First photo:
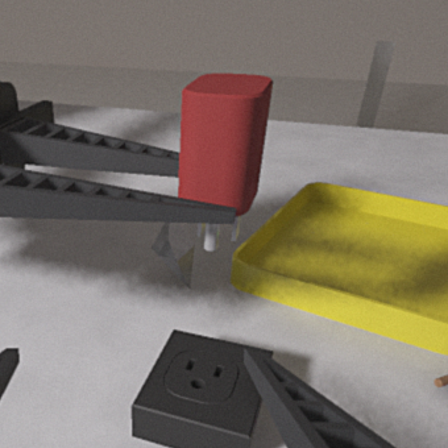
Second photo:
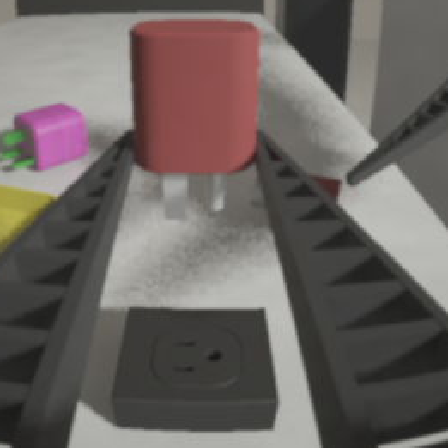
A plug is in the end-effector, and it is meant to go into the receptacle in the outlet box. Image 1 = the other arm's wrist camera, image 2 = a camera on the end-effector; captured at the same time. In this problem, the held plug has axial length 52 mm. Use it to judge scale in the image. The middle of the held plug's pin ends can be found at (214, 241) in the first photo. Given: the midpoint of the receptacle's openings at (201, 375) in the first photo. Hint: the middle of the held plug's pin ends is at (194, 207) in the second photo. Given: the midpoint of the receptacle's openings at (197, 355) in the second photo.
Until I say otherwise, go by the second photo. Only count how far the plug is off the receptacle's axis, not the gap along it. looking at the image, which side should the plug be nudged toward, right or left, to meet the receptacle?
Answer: right
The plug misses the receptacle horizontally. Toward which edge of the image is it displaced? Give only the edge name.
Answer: left
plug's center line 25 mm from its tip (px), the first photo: (220, 173)
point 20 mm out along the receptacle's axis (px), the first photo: (204, 339)
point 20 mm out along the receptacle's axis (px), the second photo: (197, 317)
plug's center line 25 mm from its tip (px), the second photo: (194, 126)
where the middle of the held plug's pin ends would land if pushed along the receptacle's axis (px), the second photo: (194, 354)
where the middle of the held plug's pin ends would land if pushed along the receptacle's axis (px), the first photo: (202, 373)
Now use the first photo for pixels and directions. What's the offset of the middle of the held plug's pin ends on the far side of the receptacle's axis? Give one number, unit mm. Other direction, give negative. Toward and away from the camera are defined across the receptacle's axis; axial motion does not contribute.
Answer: 1
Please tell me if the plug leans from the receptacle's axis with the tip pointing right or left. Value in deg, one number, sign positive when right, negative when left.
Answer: 0.0
